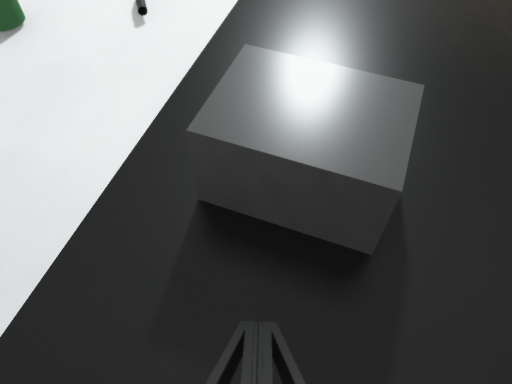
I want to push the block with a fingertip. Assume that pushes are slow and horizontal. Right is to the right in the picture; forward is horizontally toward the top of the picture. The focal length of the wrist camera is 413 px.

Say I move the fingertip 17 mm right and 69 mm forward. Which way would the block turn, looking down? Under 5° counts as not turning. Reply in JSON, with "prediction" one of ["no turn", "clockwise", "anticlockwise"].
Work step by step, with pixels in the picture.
The push goes from (258, 332) to (301, 151).
In the picture, it goes mostly up.
The center of mass is at (305, 145). Projected to the push's height, it's at (309, 118).
The push's line passes through the center of mass.
Pushing up, through the center of mass, slides it with almost no turn.
Answer: {"prediction": "no turn"}
